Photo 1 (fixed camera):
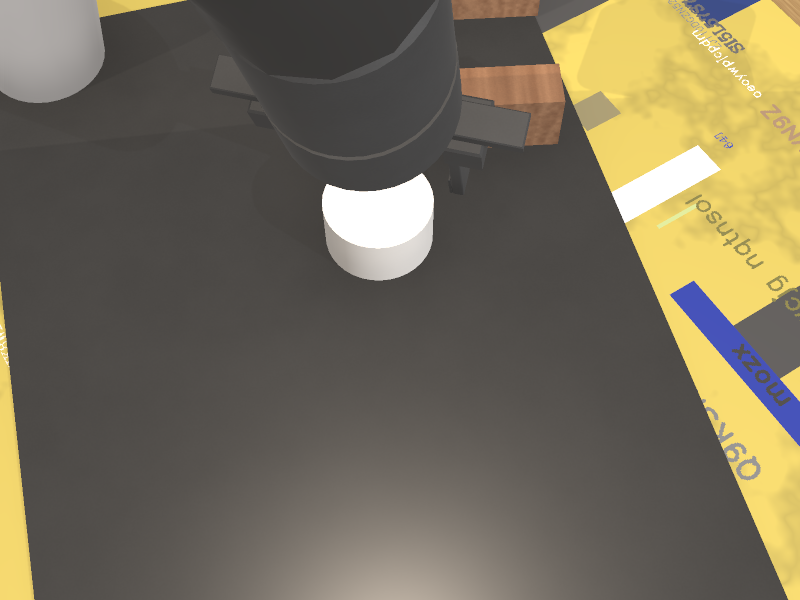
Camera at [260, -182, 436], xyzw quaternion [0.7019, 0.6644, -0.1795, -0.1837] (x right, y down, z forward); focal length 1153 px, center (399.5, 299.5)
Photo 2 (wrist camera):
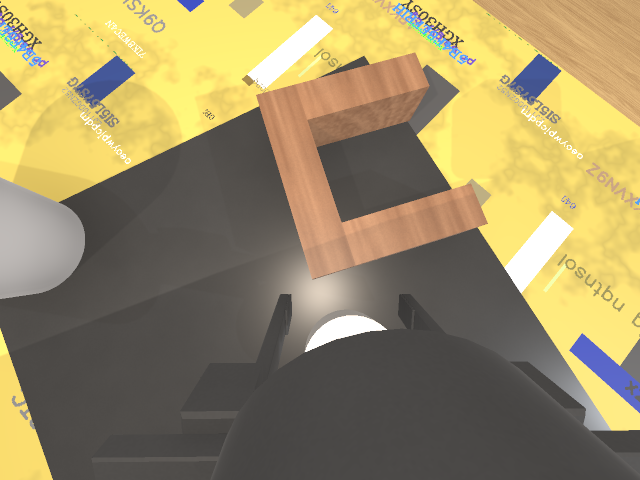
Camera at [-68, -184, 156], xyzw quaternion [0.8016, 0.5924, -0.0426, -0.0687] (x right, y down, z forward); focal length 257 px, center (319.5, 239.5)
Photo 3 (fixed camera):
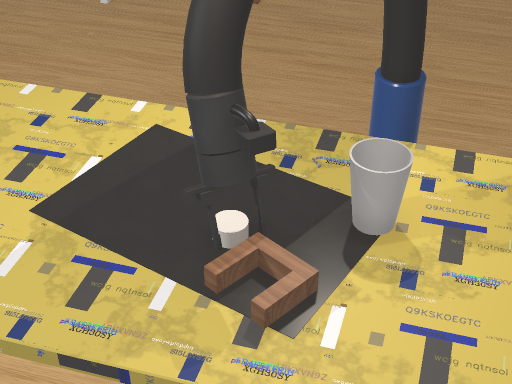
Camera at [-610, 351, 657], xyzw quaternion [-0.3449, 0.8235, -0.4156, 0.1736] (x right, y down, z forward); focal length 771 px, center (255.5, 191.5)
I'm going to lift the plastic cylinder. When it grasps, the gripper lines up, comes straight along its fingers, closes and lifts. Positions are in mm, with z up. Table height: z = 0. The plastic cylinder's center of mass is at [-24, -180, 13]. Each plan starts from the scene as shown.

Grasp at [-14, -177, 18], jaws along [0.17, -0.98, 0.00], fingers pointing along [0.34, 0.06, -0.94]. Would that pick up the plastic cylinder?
Yes

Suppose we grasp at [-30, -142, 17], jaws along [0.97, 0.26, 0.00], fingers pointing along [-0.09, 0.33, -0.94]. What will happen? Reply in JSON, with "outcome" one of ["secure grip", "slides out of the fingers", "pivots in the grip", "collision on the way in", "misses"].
{"outcome": "misses"}

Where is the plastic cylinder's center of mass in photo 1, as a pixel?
[378, 218]
